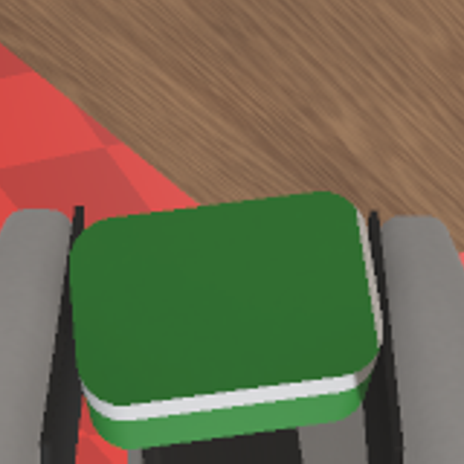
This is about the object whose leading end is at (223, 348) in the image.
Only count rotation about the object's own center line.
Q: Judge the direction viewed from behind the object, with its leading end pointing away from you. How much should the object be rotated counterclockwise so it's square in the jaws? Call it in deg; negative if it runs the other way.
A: -8
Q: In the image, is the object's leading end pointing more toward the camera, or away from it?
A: Away
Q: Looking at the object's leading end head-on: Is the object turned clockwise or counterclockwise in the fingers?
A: Clockwise
